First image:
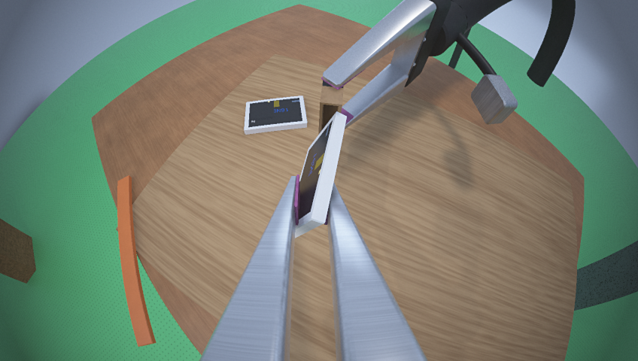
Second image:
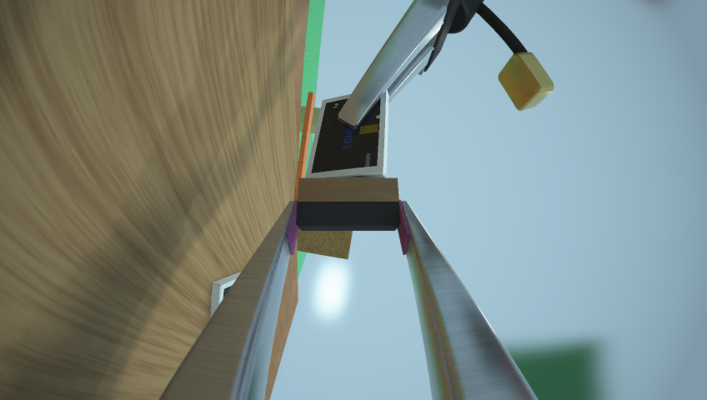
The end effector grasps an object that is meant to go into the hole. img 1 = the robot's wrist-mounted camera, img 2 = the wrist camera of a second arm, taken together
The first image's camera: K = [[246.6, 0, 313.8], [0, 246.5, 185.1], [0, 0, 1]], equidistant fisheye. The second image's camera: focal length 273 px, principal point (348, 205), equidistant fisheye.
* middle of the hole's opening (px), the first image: (328, 128)
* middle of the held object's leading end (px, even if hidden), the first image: (325, 133)
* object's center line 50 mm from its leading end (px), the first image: (309, 197)
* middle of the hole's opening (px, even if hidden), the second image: (348, 182)
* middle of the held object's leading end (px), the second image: (343, 180)
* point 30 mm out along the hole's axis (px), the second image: (348, 138)
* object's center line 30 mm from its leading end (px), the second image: (349, 139)
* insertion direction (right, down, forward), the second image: [0.00, 0.95, -0.32]
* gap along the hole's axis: 2.2 mm
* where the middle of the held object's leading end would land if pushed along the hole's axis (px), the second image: (343, 183)
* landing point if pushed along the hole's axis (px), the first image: (326, 130)

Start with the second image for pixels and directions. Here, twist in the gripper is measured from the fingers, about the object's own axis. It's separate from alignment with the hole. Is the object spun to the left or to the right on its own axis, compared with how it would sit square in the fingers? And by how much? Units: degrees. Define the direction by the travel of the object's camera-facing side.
left, 22°

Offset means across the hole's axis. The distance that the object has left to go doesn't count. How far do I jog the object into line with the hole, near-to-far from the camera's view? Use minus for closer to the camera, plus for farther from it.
-1.5 mm

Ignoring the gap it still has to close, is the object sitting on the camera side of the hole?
No

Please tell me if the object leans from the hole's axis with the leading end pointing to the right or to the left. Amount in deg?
left, 6°

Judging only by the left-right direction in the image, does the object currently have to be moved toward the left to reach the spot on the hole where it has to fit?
No

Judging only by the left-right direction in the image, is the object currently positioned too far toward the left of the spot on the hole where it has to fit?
Yes

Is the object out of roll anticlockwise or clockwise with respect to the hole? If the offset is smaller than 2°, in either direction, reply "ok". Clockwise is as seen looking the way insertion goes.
clockwise

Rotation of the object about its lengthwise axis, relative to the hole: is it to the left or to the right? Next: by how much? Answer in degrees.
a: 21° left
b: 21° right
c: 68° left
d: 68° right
a

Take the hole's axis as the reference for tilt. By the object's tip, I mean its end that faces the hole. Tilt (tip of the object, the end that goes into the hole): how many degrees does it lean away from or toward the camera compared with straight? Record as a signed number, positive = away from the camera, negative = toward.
-6°

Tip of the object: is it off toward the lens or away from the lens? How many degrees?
Toward the lens, 6°
